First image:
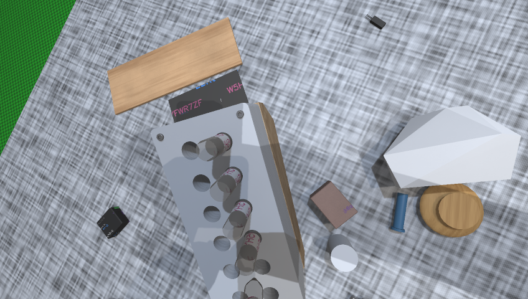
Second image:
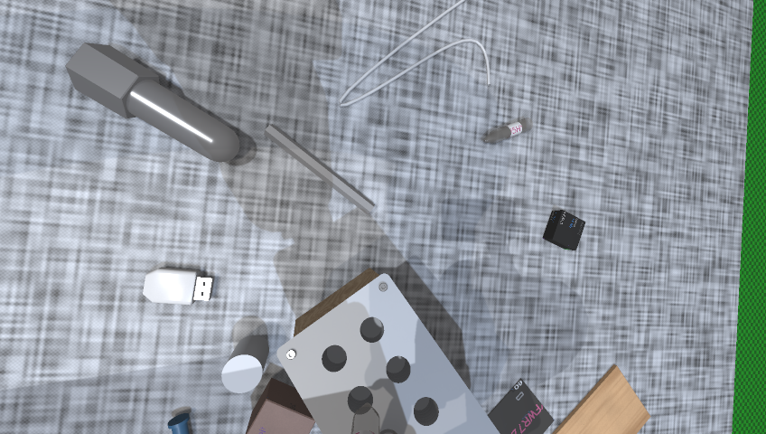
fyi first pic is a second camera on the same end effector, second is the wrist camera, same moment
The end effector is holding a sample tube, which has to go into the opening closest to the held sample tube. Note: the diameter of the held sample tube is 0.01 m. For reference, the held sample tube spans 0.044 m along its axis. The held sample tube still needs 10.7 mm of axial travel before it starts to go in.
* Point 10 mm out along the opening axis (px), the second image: (360,407)
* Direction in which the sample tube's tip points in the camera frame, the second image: [-0.01, 0.02, 1.00]
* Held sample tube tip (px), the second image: (367,405)
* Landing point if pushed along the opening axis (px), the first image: (257,266)
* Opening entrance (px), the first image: (261,266)
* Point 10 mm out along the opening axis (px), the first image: (259,279)
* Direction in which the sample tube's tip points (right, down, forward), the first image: [-0.01, 0.02, 1.00]
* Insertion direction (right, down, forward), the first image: [0.12, -0.19, 0.97]
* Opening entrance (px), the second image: (360,400)
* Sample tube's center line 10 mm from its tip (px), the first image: (253,290)
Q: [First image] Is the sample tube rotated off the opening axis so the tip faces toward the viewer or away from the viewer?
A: Away
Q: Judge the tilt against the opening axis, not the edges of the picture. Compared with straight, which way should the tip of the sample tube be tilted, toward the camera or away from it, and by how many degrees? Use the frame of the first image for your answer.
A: Toward the camera, 14°
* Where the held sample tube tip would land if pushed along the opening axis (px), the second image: (367,397)
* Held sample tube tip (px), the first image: (254,279)
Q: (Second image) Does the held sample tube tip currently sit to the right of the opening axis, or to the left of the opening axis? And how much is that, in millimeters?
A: Right, 2.9 mm
